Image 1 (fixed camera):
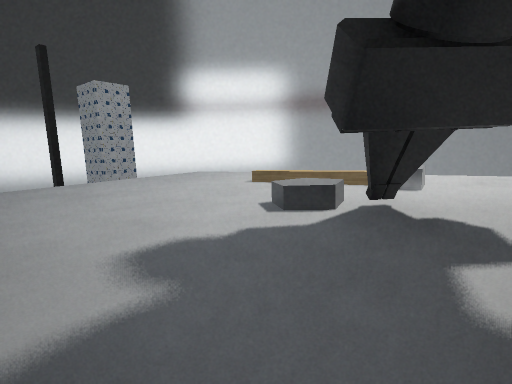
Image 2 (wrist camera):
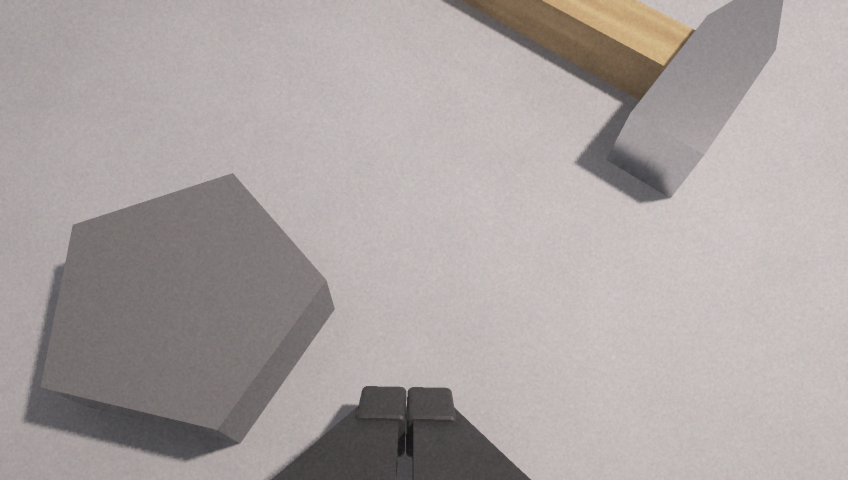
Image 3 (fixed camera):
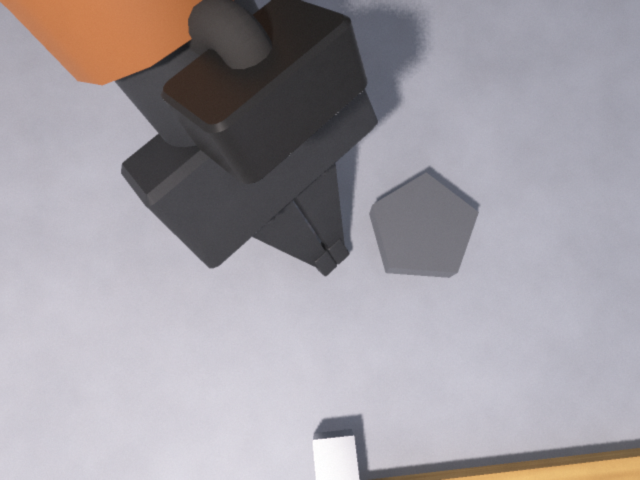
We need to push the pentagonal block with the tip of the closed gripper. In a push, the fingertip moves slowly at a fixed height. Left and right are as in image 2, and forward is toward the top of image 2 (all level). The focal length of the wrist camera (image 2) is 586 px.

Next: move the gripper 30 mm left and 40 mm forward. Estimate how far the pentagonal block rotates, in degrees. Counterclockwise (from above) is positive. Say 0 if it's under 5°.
36
